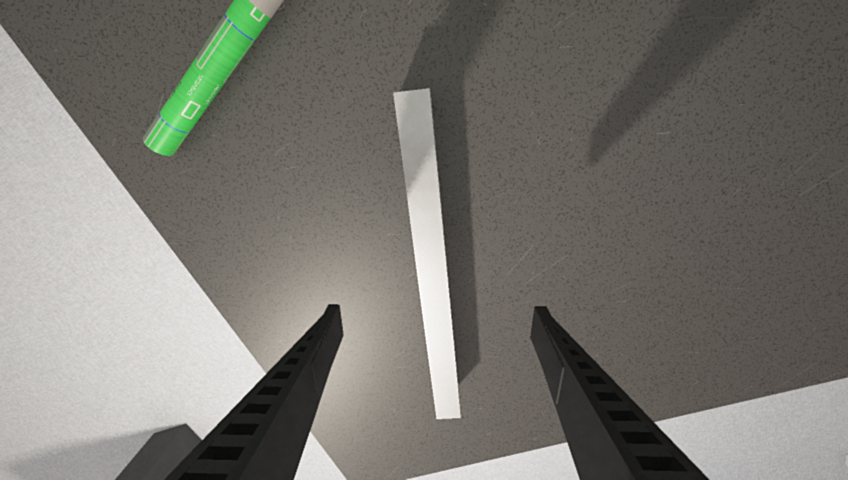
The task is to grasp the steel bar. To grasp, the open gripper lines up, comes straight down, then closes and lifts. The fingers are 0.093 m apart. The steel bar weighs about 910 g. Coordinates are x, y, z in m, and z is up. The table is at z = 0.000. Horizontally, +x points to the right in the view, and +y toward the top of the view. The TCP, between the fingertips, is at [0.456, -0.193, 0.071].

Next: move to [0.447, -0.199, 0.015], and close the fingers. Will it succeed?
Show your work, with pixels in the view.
Open fingertips: [351, 275] and [494, 276]
Their height above the table: 0.015 m
Way in: clear.
The fingers overlap it by 0.015 m from their tips.
Width at the pads: 0.018 m
Once gripped, the pads press on it head-on.
Weight: about 910 g
Center of mass: [434, 276], 0.001 m horizontally from the middle of where it's gripped
The pads can hold that.
Answer: Yes.

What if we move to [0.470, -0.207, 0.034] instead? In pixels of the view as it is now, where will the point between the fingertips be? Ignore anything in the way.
[458, 303]

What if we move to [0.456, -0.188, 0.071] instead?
[436, 312]

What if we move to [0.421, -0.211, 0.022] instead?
[382, 296]

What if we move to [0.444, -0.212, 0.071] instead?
[412, 352]

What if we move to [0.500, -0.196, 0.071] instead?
[525, 328]

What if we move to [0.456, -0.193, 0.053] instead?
[436, 301]

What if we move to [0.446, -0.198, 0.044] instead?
[419, 299]

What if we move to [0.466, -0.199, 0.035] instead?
[452, 293]
